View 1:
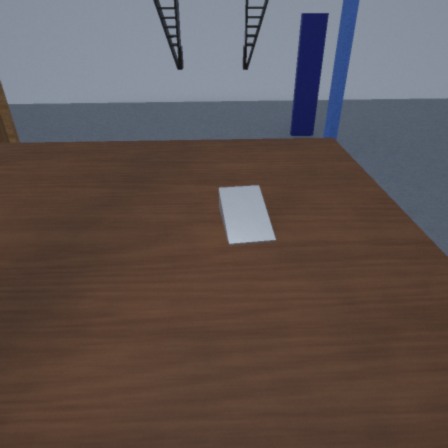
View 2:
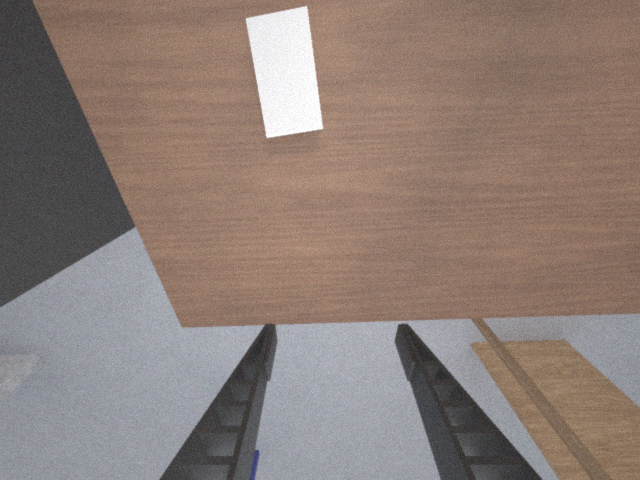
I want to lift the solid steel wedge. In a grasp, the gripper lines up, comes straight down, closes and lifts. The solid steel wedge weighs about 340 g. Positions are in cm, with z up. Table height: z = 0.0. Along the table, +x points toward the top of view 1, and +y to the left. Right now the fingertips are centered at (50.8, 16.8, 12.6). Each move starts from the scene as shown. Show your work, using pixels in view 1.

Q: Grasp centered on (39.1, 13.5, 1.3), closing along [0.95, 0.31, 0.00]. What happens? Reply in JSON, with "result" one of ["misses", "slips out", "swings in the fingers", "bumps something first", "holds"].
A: Open fingertips: (232, 189) and (256, 219)
Their height above the table: 1.3 cm
Way in: clear.
The fingers overlap it by 1.0 cm from their tips.
They meet a corner or a slope.
That's too steep for friction to hold.
Answer: {"result": "slips out"}

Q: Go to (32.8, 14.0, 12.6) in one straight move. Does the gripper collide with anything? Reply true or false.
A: Path of the gripper's tip: (212, 69) to (243, 105)
Height above the table: 12.6 cm to 12.6 cm
Nothing is in the way.
Answer: false
